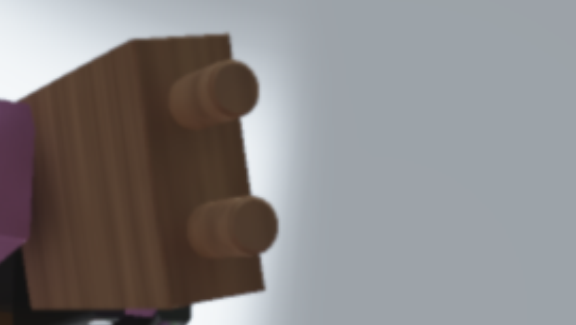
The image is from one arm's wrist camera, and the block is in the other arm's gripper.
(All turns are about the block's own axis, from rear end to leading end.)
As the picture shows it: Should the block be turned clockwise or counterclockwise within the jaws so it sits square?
Clockwise

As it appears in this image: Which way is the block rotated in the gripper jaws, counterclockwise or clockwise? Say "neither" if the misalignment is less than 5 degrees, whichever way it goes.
Counterclockwise

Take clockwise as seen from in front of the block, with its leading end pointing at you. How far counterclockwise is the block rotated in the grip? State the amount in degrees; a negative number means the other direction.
+16

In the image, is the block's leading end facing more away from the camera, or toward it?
Toward
